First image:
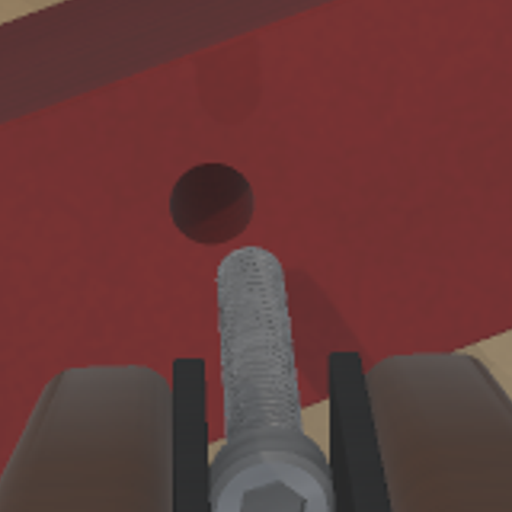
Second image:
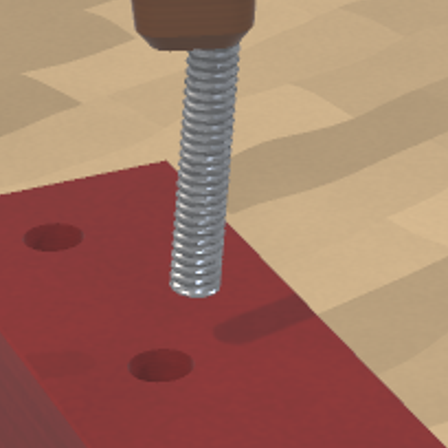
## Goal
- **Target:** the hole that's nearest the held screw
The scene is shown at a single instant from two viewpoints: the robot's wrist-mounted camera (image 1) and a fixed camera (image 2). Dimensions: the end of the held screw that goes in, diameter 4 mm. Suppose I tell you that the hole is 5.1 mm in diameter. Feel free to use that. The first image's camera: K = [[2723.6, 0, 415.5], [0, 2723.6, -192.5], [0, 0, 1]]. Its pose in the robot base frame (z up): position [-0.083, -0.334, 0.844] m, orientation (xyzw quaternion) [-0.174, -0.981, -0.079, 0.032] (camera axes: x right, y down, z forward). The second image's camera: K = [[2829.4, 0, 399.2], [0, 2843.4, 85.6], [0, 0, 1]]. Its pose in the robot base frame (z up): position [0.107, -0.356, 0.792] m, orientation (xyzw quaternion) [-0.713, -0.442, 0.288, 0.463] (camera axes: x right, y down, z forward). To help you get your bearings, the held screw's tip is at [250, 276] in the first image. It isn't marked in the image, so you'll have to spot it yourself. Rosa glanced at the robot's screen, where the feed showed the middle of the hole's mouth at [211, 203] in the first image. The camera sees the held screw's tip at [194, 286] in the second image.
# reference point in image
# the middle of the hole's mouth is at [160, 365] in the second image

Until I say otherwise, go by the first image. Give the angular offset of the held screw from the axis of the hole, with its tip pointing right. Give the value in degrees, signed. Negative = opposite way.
0

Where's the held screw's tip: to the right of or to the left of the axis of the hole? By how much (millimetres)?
right, 2 mm

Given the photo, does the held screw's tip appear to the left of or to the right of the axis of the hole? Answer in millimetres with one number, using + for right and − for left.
+2

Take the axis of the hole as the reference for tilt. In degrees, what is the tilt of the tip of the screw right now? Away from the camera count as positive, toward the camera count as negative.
-6°

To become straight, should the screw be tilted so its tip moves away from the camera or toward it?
It should be tilted so its tip moves away from the camera.

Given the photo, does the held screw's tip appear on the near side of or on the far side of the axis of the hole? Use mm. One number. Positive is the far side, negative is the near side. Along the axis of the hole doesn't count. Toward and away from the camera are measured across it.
+3
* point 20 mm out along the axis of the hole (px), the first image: [218, 312]
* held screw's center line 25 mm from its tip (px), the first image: [269, 483]
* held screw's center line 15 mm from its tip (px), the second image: [209, 105]
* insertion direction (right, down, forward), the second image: [0.00, 0.91, 0.41]
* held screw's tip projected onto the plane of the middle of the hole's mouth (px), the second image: [196, 349]
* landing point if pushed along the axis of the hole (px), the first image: [247, 248]
